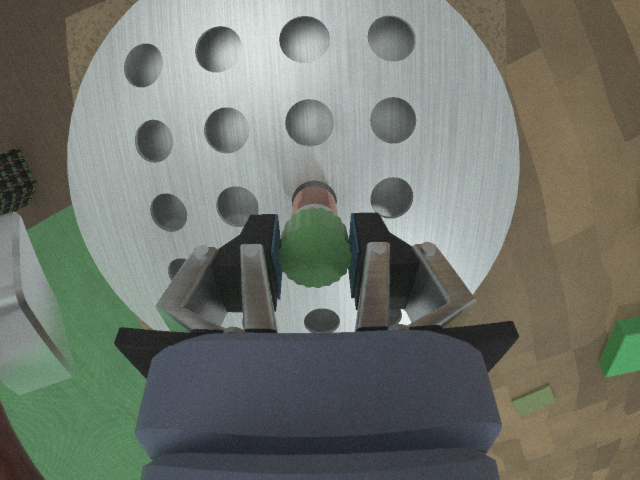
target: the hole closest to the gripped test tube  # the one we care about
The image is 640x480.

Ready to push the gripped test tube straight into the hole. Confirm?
Yes. It's lined up and straight, so slide it straight in.
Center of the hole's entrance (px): [314, 202]
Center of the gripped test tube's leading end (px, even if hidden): [314, 205]
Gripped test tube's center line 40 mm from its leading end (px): [314, 246]
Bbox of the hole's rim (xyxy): [291, 180, 336, 222]
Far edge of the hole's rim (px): [314, 222]
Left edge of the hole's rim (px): [291, 202]
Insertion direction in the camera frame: [-0.02, -0.46, 0.89]
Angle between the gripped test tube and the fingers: 15 degrees
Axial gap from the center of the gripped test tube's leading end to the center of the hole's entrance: 4.6 mm
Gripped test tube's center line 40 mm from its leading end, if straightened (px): [314, 246]
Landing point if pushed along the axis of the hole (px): [314, 202]
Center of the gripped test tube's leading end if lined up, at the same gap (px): [314, 205]
